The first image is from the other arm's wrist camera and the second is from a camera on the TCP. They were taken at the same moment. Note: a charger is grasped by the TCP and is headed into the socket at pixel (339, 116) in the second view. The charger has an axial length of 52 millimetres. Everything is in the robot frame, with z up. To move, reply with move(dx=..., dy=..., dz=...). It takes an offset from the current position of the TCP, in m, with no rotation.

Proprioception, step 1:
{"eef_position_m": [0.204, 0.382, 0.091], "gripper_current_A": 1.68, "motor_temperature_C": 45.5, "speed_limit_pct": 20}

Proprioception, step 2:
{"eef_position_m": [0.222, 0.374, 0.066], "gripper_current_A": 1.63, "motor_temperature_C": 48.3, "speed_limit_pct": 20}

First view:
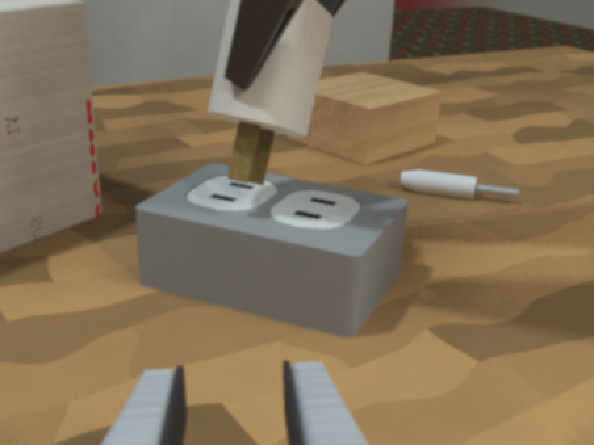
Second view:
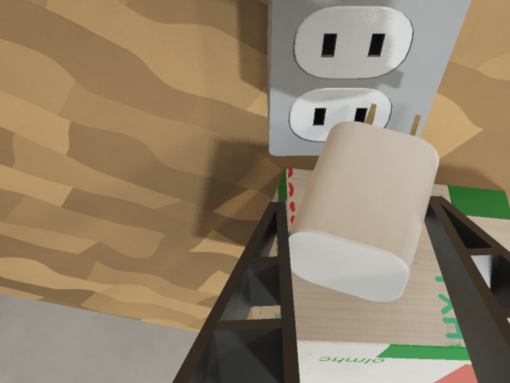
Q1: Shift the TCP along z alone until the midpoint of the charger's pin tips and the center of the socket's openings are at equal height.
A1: move(dx=0.000, dy=0.000, dz=-0.009)
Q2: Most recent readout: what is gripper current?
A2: 1.63 A
